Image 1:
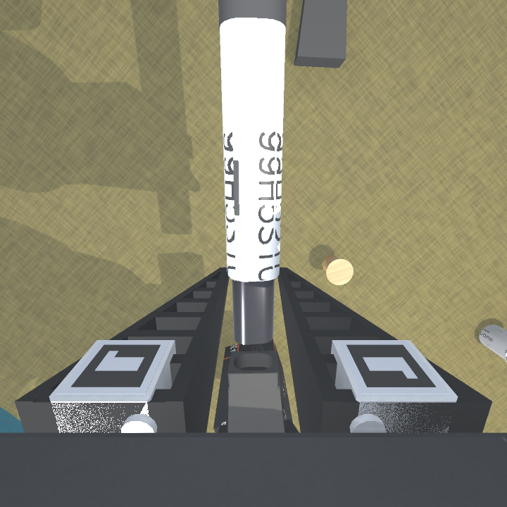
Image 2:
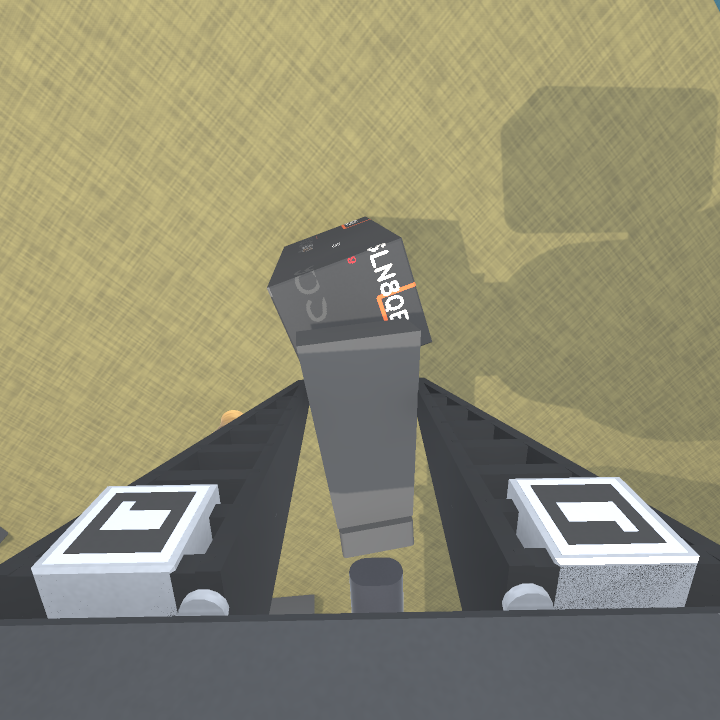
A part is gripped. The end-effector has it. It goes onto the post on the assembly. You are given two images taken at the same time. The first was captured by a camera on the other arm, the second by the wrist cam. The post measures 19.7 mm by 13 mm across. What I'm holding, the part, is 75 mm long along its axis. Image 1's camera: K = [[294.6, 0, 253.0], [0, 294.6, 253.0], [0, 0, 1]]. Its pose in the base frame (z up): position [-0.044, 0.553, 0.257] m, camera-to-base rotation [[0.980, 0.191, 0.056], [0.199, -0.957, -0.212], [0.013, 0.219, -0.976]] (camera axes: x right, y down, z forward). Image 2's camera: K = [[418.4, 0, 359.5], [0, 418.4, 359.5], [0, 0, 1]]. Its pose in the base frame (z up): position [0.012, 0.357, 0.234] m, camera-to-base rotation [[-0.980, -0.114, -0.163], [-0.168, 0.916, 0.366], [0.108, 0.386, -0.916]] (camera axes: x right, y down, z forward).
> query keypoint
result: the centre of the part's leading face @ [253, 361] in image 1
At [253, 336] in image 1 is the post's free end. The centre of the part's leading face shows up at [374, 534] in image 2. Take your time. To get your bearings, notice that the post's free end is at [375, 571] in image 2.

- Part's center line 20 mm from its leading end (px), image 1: [255, 393]
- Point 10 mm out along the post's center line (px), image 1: [253, 353]
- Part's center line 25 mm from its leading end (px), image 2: [369, 474]
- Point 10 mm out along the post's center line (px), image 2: [375, 549]
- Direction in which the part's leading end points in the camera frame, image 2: [0.09, 0.94, 0.32]
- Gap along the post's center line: 16 mm
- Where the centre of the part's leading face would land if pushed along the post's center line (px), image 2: [376, 568]
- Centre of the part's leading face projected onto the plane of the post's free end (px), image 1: [253, 335]

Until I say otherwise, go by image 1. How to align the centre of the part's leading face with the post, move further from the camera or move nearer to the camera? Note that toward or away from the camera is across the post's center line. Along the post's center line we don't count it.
Nearer

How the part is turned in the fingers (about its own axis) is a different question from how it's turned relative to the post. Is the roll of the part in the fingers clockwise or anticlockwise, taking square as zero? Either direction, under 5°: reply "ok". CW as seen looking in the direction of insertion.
Anticlockwise

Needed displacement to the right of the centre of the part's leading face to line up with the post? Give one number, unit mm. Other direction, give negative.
0

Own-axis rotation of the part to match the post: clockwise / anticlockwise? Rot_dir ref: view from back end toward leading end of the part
Clockwise

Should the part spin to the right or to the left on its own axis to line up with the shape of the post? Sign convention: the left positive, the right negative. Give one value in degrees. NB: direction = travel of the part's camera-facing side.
-8.5

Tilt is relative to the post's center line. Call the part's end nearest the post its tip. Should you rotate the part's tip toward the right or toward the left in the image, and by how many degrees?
Toward the right, 2.6°

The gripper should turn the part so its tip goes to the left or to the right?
So the tip goes to the right.

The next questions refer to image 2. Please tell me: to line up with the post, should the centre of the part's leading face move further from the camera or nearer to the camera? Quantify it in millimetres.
1 mm nearer
